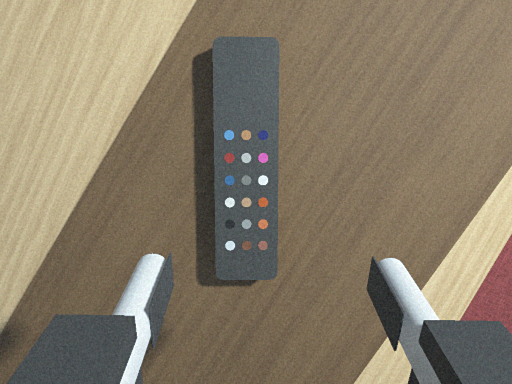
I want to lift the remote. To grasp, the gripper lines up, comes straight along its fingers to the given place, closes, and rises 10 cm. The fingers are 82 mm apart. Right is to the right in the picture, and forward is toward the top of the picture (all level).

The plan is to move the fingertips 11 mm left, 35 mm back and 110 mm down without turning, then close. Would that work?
No
